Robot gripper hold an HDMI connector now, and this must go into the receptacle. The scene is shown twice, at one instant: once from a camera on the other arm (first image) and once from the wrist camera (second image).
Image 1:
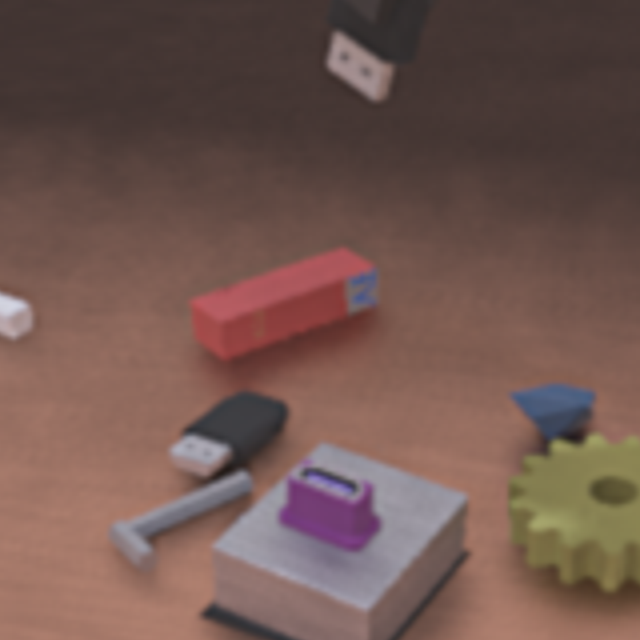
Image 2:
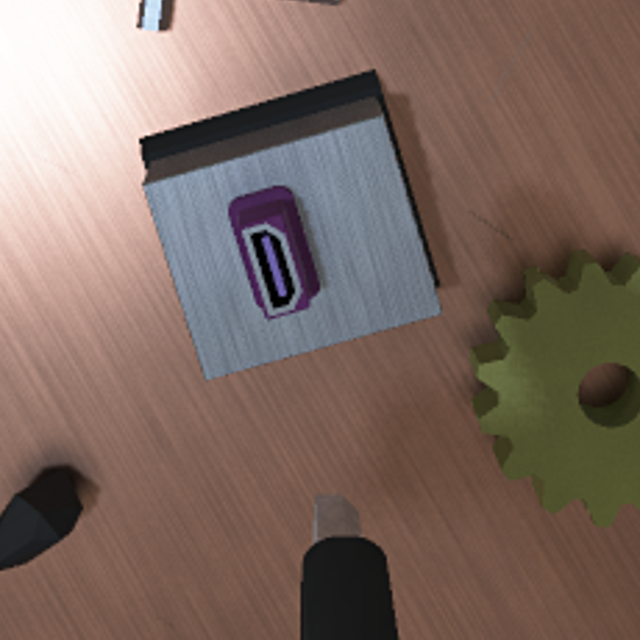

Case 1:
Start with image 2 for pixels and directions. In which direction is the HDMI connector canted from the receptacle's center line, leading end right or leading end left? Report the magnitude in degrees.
1° left
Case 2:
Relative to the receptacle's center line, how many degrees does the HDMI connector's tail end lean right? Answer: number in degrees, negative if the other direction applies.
+1
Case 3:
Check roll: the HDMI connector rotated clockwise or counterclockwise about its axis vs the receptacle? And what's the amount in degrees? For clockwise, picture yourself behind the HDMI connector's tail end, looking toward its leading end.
17° clockwise
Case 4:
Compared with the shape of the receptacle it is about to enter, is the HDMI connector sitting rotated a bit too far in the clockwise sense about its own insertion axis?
Yes
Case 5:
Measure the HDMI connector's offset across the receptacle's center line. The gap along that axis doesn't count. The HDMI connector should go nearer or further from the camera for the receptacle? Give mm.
Further, 2 mm.
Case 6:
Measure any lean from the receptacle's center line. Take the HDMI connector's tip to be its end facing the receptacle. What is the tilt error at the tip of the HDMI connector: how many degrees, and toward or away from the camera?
12° toward the camera
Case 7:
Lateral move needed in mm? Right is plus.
-6 mm
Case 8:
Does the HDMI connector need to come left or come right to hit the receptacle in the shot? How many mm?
Left, 6 mm
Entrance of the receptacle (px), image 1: x=330, y=480
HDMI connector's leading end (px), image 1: x=359, y=81
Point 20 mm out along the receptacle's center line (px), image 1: x=332, y=404
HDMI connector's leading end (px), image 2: x=335, y=549
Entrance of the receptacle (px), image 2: x=274, y=268
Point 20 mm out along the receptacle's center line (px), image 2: x=275, y=310
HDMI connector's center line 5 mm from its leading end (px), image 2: x=338, y=587
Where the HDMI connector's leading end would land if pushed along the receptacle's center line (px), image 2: x=306, y=255
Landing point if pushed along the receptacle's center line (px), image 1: x=342, y=465
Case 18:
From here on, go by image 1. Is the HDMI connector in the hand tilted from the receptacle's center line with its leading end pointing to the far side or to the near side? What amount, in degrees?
8° to the far side
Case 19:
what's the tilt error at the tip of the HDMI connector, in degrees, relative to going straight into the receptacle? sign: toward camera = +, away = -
-8°
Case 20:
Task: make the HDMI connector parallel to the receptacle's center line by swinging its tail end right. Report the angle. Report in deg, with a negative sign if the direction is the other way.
-9
